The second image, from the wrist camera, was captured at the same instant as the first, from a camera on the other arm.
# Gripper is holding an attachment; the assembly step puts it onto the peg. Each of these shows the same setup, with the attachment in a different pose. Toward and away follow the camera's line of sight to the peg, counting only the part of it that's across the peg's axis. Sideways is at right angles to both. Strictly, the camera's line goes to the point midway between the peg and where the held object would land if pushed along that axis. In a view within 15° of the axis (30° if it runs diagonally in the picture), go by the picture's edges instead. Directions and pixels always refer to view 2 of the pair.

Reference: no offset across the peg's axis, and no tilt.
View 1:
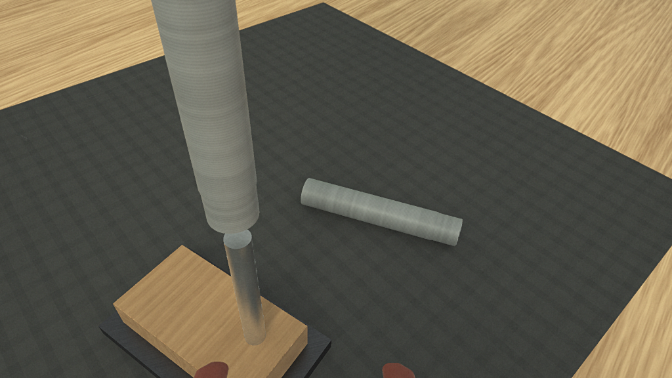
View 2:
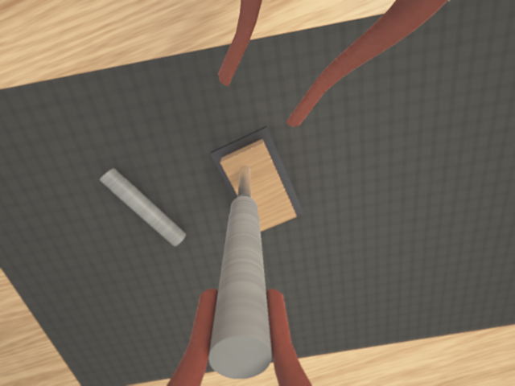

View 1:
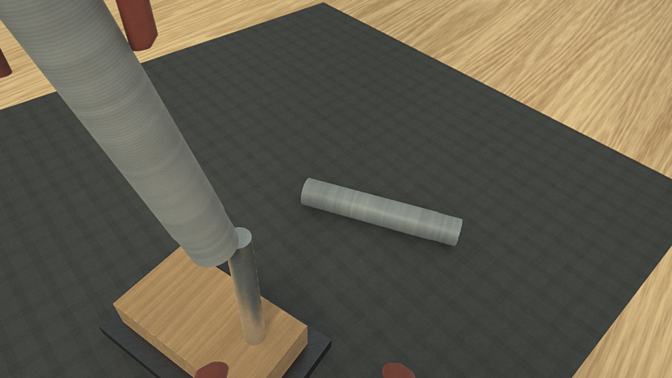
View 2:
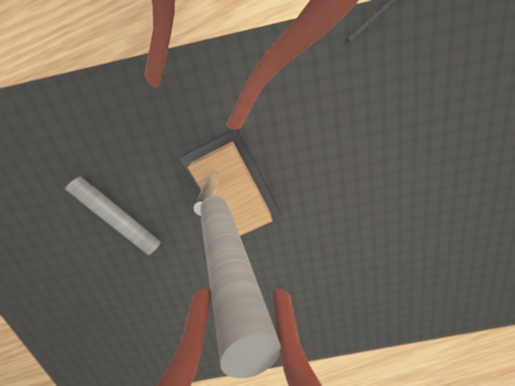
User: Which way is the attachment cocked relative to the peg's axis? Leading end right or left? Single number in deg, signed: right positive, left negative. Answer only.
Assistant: -12

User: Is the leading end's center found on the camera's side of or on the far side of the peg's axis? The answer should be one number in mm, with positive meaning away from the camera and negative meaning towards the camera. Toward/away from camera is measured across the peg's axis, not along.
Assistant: -3.9
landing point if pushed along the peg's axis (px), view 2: x=214, y=205
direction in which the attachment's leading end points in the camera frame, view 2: [-0.26, -0.38, 0.89]
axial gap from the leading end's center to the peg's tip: 2.5 mm

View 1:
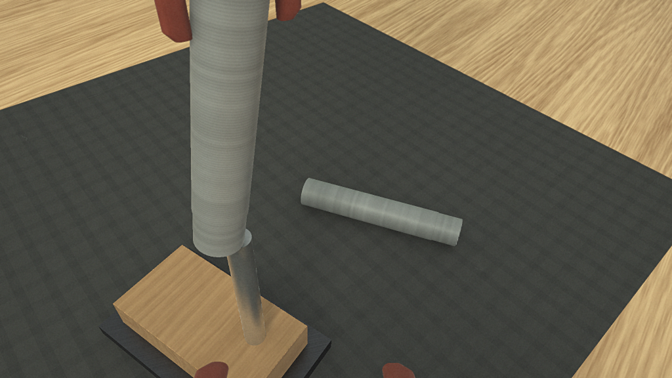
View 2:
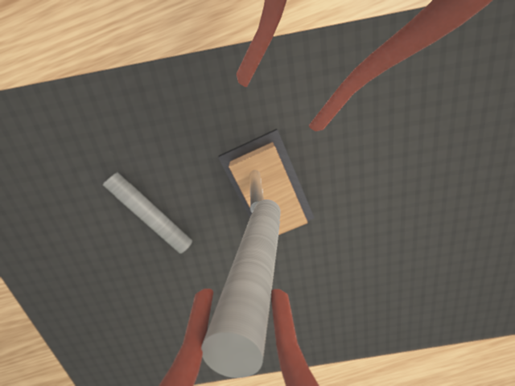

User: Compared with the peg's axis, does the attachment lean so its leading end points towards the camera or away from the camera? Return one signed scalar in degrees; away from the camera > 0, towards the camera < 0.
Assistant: 3

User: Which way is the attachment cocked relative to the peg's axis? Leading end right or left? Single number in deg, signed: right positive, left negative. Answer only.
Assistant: 10

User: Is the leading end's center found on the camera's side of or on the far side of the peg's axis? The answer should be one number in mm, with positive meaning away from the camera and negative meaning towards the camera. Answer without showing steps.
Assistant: 1.9
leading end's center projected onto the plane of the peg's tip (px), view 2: x=267, y=210
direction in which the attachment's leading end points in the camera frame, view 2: [0.14, -0.35, 0.93]
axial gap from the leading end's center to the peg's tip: 1.3 mm

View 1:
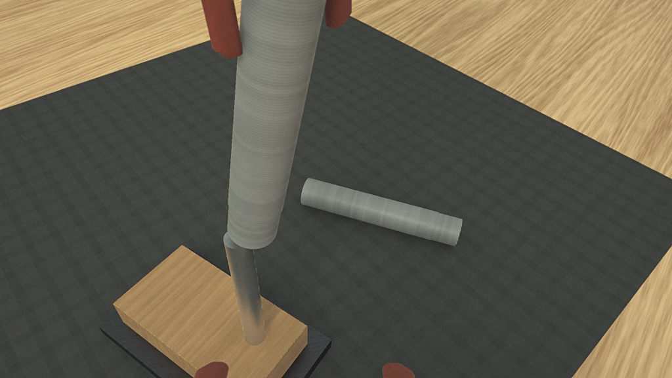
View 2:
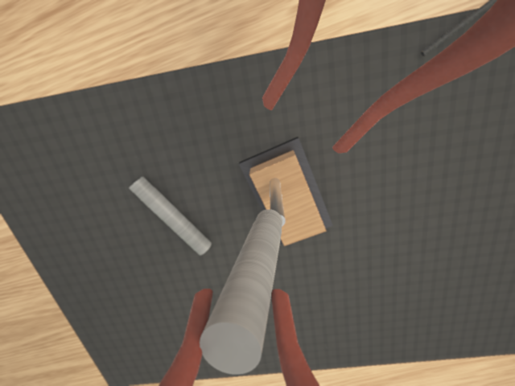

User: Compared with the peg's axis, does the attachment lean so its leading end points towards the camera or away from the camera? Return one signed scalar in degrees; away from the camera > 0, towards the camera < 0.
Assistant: 9

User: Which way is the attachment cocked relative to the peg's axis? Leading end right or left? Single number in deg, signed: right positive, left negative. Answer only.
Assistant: 7

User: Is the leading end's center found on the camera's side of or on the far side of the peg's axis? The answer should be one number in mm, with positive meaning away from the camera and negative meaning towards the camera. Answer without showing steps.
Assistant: -0.6
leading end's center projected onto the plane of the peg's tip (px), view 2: x=269, y=220
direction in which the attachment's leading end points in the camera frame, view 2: [0.16, -0.26, 0.95]
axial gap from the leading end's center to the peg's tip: 1.4 mm

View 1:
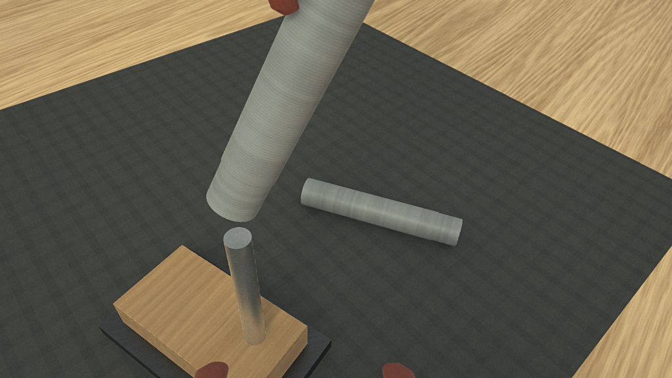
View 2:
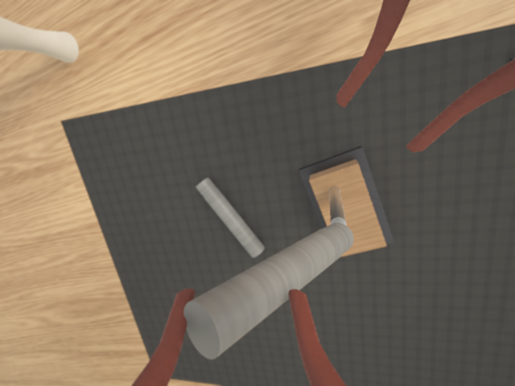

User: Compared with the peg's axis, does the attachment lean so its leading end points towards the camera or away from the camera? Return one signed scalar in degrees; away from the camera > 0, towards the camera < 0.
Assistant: 11

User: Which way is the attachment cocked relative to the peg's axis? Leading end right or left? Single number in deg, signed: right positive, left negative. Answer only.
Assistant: 26

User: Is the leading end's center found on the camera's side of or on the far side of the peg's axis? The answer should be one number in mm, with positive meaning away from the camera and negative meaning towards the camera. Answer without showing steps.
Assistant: 0.0
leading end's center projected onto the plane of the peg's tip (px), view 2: x=337, y=224
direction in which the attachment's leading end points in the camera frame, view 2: [0.66, -0.16, 0.74]
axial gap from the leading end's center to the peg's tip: 14.2 mm
